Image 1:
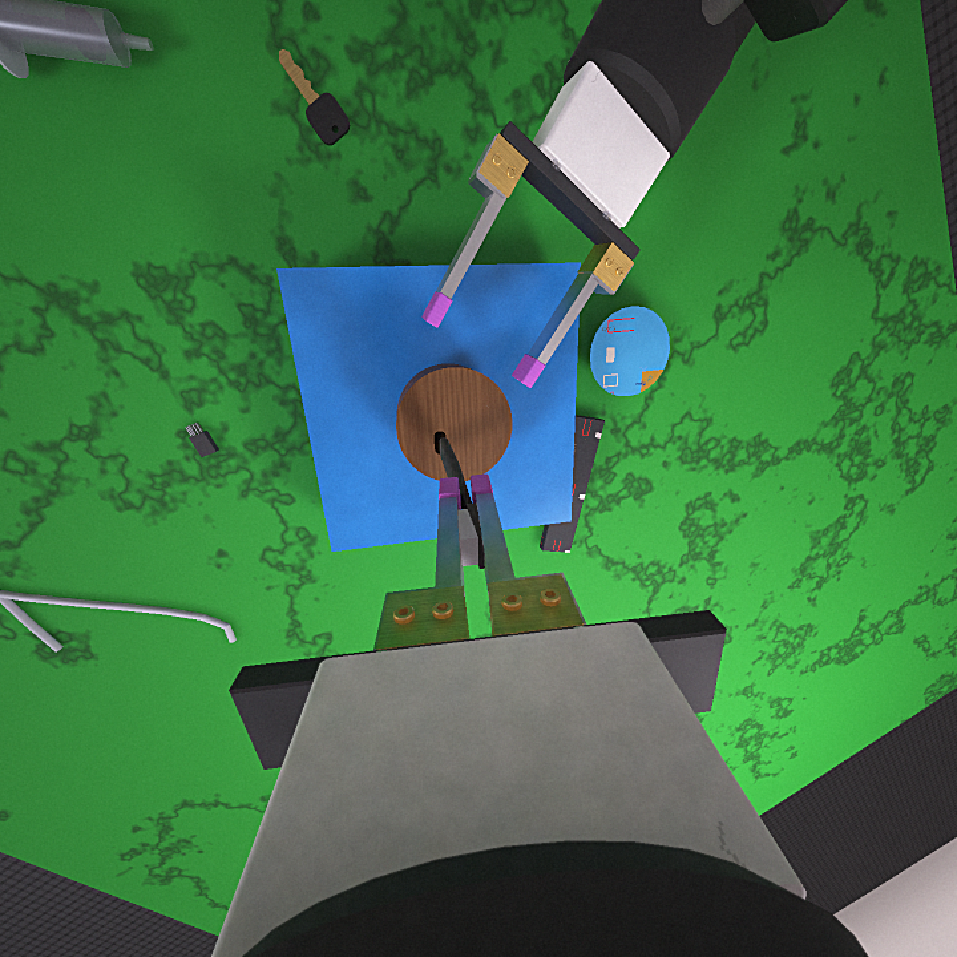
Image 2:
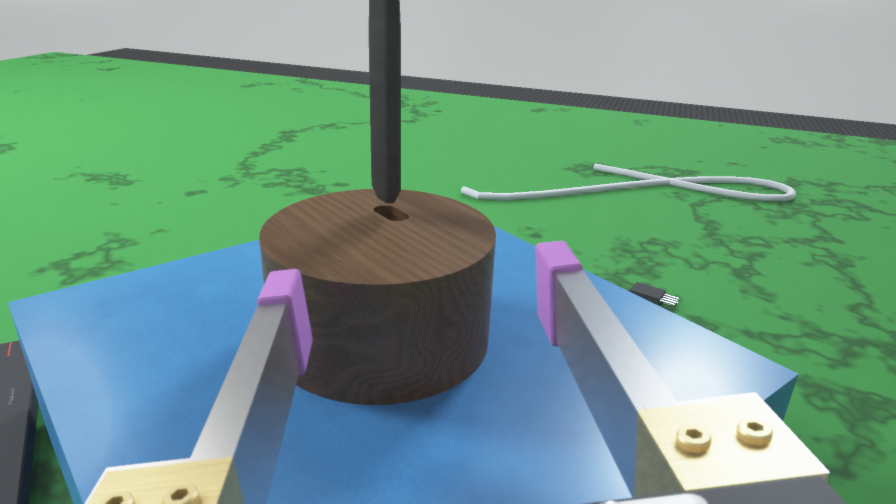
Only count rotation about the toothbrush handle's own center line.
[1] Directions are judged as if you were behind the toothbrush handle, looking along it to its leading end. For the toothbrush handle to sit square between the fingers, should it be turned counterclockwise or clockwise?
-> Counterclockwise

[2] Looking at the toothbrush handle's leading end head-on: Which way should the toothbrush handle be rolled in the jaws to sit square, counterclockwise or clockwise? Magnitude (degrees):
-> 4.1° clockwise
